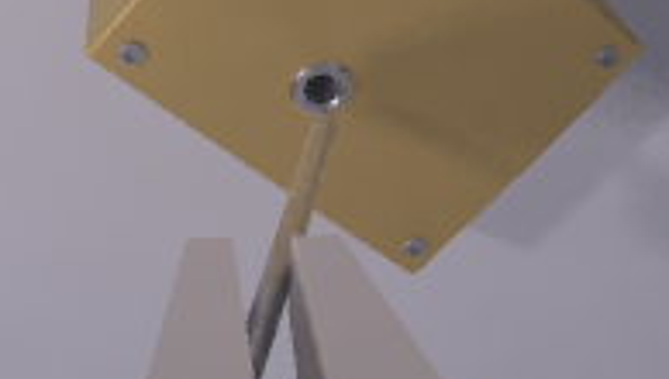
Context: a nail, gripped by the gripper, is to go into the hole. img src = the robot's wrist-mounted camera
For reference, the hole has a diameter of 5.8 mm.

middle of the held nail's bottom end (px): (330, 108)
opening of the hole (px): (321, 91)
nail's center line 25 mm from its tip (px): (303, 196)
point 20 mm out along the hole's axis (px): (339, 155)
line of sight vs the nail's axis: 32°
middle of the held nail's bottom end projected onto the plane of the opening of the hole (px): (324, 89)
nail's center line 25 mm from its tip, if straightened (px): (355, 194)
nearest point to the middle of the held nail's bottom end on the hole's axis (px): (327, 110)
